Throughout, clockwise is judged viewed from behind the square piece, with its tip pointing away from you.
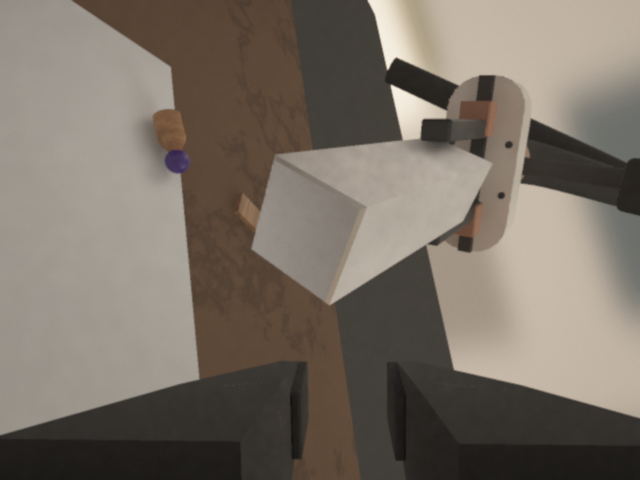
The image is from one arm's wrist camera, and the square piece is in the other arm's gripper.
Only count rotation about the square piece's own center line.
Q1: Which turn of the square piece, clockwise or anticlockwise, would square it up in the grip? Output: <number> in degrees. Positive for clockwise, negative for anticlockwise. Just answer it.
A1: +19
